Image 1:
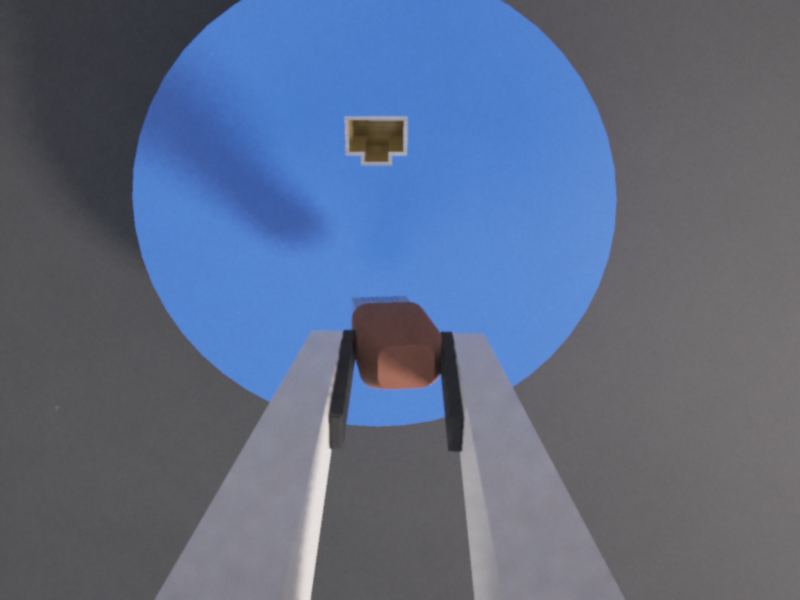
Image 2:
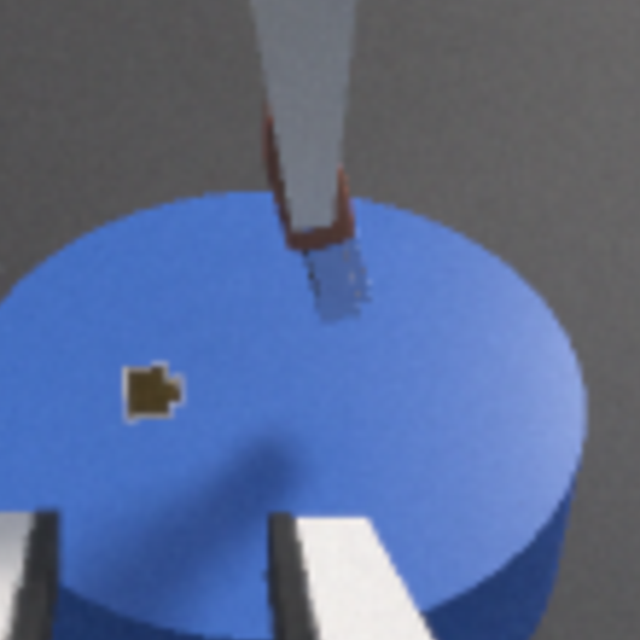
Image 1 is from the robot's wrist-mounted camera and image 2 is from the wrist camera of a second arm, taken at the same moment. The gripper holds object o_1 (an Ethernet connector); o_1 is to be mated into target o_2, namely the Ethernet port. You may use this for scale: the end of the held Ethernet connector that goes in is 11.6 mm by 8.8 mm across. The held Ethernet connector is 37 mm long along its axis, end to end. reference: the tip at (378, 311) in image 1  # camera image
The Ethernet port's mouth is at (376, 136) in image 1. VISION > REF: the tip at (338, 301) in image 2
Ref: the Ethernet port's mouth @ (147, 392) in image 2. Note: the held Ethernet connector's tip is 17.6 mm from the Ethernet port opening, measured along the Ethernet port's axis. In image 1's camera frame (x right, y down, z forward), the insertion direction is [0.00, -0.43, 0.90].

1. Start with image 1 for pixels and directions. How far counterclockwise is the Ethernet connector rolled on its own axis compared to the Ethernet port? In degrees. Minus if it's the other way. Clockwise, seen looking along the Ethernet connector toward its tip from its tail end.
-1
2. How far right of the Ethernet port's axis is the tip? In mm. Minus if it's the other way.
4.1
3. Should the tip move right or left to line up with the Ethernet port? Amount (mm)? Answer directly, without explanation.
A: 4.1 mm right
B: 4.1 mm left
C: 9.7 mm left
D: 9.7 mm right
B
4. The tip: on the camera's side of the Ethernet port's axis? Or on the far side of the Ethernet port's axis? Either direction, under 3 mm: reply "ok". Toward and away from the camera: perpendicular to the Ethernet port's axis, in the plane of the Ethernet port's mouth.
Far side
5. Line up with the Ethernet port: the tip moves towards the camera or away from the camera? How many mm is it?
33.1 mm towards
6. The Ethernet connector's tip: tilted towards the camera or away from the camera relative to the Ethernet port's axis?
Away
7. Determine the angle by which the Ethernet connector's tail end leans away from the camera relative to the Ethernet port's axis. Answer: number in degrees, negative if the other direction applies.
-13
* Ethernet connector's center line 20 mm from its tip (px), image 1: (391, 337)
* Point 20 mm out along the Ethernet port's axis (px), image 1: (372, 160)
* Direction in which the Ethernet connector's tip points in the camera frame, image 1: [-0.15, -0.23, 0.96]
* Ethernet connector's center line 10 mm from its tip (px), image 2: (326, 252)
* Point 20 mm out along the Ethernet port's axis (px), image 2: (139, 307)
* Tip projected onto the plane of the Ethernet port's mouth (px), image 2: (336, 375)
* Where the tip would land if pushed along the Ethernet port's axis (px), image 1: (381, 278)
